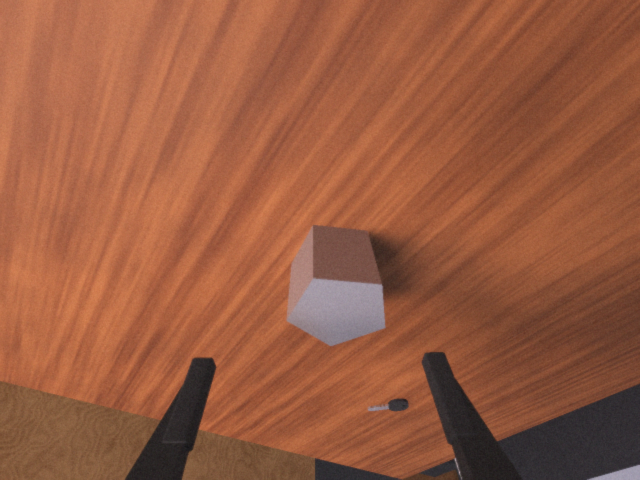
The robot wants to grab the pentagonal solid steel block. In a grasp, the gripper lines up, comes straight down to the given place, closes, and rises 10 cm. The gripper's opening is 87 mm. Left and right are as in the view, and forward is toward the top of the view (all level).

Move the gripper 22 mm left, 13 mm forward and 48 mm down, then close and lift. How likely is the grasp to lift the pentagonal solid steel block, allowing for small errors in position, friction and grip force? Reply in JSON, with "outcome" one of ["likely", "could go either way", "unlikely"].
{"outcome": "unlikely"}

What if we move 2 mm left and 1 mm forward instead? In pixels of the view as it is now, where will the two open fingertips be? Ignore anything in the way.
(210, 361) and (418, 356)

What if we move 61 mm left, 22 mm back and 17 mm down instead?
(111, 358) and (284, 354)
